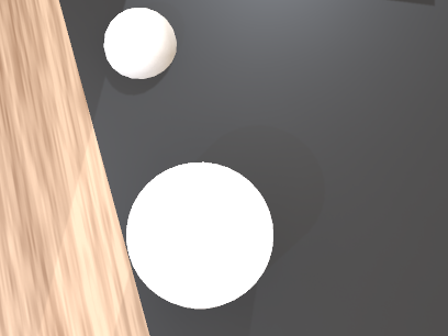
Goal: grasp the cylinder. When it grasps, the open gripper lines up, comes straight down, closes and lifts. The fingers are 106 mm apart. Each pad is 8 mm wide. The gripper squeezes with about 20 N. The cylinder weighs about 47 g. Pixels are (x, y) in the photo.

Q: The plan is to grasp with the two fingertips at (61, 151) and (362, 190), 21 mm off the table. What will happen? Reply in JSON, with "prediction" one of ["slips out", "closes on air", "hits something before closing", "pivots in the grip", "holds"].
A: {"prediction": "slips out"}
